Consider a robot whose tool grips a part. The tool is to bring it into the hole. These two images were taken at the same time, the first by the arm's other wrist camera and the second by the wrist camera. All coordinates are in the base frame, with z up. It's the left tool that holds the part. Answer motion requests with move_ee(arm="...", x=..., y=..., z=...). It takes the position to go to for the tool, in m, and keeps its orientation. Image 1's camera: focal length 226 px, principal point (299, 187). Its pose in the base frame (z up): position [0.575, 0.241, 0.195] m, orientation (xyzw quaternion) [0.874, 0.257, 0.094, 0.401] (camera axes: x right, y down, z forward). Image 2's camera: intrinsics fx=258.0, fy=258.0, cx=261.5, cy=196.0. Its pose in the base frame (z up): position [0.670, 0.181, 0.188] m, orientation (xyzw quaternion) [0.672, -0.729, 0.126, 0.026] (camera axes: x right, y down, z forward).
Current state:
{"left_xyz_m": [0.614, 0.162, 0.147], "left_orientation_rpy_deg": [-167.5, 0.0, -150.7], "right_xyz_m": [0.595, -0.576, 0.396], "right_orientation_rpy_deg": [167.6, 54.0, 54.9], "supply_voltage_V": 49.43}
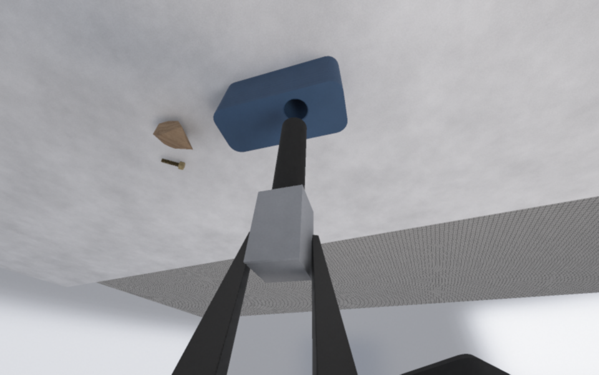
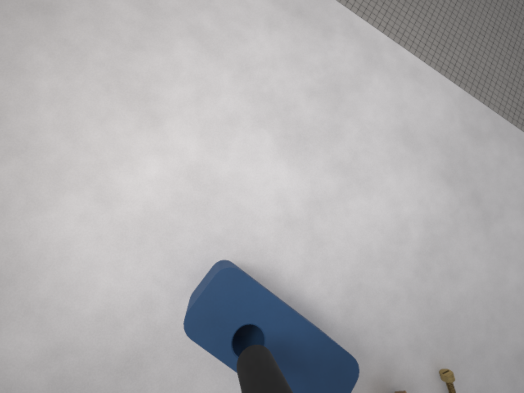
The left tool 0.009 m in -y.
move_ee(arm="left", x=0.614, y=0.153, z=0.147)
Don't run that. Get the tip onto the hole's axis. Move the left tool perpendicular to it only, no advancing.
move_ee(arm="left", x=0.614, y=0.161, z=0.147)
